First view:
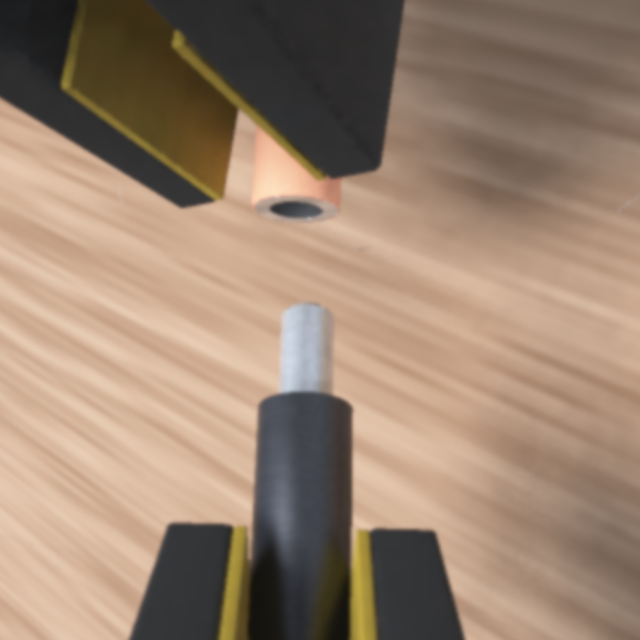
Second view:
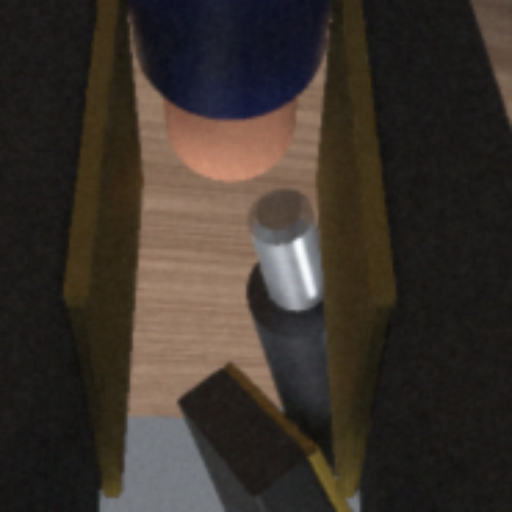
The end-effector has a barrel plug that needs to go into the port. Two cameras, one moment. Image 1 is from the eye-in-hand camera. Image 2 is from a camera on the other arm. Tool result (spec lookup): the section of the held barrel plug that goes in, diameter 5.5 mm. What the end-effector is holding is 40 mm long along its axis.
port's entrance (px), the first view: (296, 209)
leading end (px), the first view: (308, 310)
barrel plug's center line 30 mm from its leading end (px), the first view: (299, 602)
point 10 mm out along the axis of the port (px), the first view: (292, 301)
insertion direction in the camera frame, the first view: [0.05, -1.00, -0.02]
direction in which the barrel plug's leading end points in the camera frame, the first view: [0.02, -0.95, 0.30]
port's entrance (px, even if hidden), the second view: (230, 118)
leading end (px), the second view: (278, 210)
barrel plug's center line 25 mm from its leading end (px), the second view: (323, 370)
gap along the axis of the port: 11.7 mm
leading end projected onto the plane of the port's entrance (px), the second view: (283, 148)
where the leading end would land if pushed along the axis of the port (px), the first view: (313, 197)
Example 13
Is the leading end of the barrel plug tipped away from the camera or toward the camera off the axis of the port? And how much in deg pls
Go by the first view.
away, 18.4 degrees
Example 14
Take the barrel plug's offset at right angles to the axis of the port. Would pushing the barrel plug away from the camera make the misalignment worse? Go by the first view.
No
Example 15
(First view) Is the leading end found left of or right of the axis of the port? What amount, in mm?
right, 1.8 mm
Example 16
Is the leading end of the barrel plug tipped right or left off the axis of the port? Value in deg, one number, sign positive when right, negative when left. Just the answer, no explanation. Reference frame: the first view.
-0.6
